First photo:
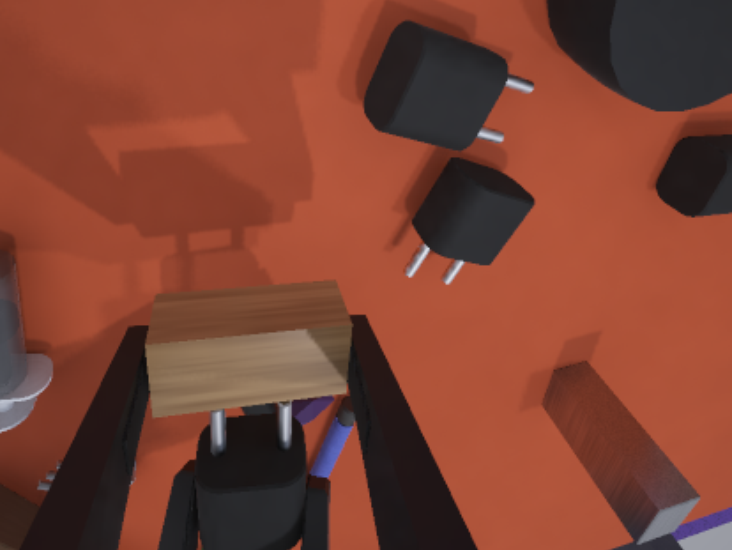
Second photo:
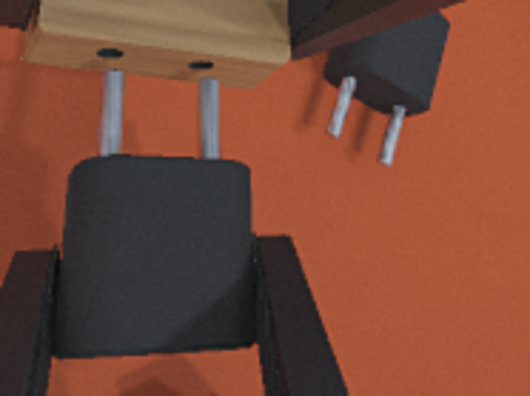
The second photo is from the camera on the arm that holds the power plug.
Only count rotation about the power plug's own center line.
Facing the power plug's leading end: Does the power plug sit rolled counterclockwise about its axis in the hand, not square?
yes

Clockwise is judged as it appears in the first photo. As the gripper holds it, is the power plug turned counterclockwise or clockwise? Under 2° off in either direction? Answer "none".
counterclockwise
